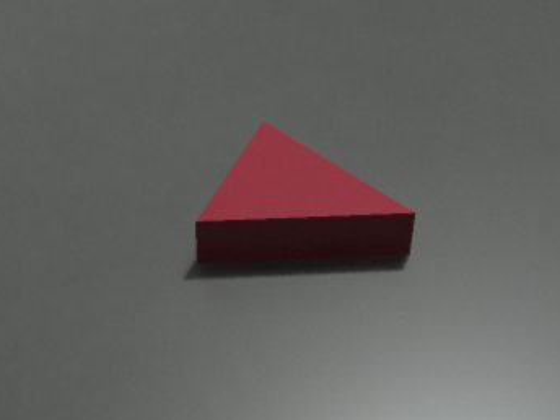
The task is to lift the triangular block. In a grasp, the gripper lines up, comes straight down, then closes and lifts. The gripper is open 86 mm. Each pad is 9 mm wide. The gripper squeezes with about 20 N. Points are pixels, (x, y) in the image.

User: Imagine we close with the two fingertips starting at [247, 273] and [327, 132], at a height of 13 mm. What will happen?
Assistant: It's held firmly, and lifts cleanly.
